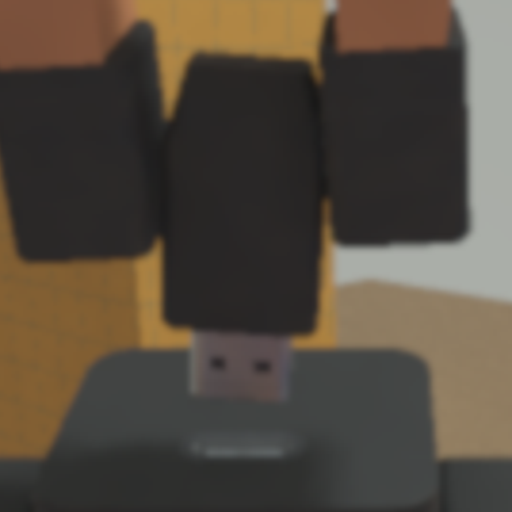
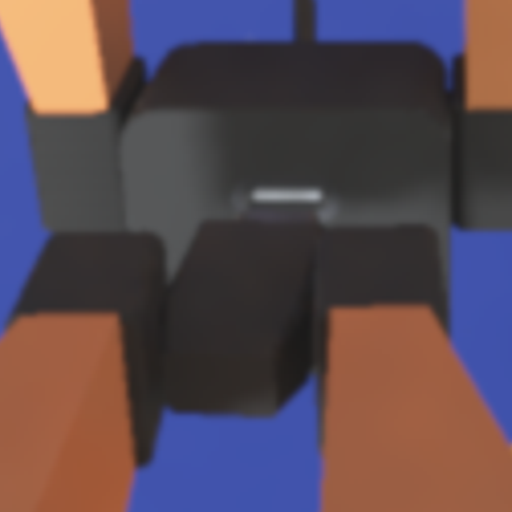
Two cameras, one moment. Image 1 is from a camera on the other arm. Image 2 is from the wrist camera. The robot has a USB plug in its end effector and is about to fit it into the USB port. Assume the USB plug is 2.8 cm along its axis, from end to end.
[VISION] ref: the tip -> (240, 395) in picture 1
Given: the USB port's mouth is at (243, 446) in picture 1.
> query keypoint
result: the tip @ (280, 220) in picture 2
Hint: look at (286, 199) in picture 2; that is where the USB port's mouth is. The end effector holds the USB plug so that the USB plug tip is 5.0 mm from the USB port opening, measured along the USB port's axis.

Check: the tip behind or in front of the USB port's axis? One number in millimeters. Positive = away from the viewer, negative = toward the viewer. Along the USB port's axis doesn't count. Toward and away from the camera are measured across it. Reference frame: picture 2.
-0.1

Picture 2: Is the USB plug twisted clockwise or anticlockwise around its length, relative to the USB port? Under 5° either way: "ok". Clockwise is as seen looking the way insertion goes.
ok

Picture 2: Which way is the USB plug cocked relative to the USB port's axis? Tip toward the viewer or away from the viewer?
toward

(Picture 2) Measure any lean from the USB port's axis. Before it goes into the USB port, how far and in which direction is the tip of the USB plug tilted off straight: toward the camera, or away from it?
2.8° toward the camera

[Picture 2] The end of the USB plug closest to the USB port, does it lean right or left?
It leans right.

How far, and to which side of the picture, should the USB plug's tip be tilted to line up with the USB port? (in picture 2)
3.7° to the left
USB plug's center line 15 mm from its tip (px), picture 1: (245, 222)
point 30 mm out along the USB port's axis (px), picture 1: (224, 95)
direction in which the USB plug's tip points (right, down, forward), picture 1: [-0.07, 0.91, 0.41]
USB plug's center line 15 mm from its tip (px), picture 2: (250, 302)
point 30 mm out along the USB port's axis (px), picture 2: (248, 362)
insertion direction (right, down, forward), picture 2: [0.04, -0.40, 0.91]
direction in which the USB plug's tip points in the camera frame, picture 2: [0.11, -0.43, 0.90]
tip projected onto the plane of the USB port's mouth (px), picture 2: (285, 198)
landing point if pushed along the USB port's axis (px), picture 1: (243, 447)
